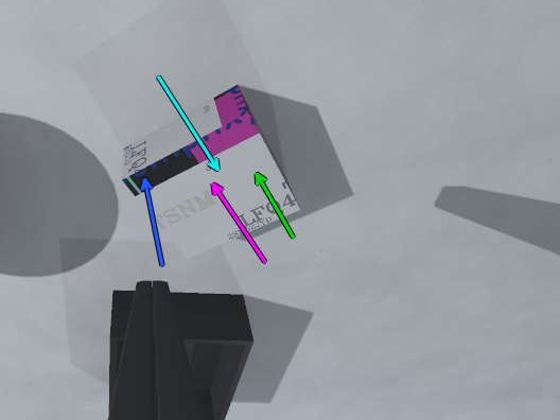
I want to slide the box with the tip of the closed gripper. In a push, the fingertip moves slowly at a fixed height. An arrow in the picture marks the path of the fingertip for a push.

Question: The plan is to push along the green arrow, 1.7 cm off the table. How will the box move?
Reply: It slides, and turns counterclockwise by about 30° (seen from above).
